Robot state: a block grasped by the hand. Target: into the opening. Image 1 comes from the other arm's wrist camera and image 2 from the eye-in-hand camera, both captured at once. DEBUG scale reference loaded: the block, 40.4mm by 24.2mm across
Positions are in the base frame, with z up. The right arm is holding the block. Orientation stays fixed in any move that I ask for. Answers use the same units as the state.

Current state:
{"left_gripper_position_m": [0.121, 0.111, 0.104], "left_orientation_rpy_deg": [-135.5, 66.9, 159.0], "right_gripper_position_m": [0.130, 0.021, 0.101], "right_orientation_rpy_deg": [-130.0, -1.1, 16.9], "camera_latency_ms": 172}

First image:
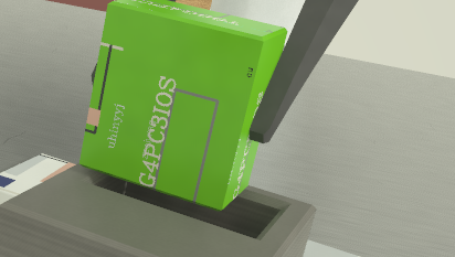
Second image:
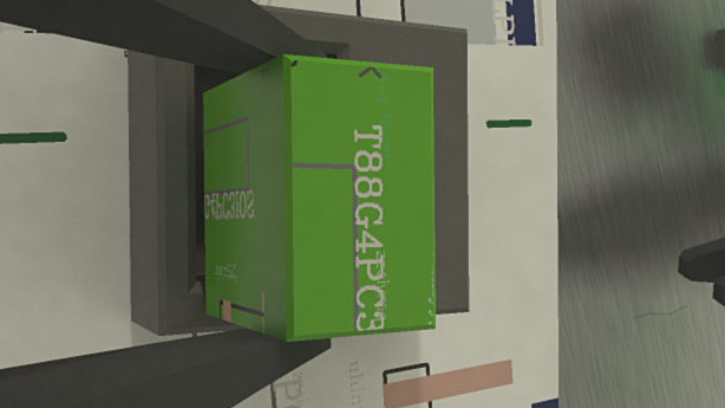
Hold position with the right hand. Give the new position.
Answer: [0.130, 0.021, 0.101]
